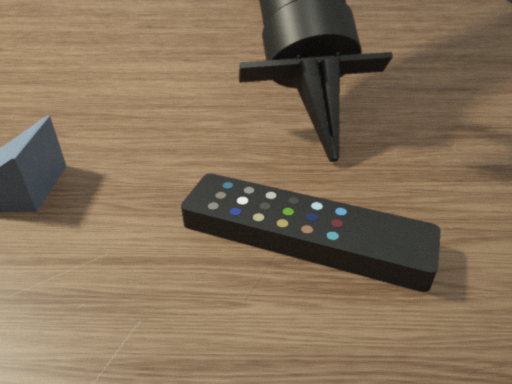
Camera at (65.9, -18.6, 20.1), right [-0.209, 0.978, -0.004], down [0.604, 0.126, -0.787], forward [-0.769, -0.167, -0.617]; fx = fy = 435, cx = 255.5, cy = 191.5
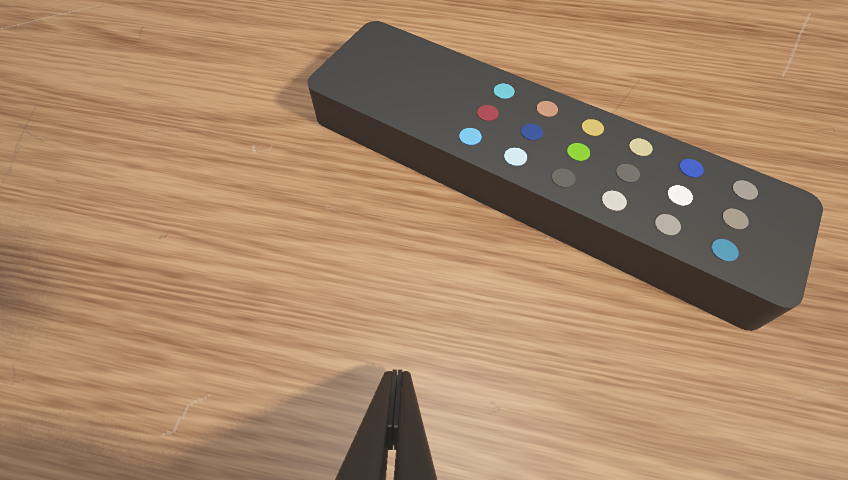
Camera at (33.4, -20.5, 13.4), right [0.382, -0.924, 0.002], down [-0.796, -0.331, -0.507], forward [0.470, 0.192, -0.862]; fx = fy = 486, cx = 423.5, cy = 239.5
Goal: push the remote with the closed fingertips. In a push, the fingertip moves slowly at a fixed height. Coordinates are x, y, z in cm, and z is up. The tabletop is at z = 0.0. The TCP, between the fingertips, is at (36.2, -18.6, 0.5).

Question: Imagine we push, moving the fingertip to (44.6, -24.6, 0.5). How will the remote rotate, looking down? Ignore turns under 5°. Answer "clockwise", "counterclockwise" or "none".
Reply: counterclockwise

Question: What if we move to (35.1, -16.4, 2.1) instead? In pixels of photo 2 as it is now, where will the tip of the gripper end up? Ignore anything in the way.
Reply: (286, 369)

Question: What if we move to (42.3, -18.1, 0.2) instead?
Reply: (458, 204)

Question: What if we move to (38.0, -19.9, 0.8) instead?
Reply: (468, 334)

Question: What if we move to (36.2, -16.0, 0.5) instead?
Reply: (308, 342)
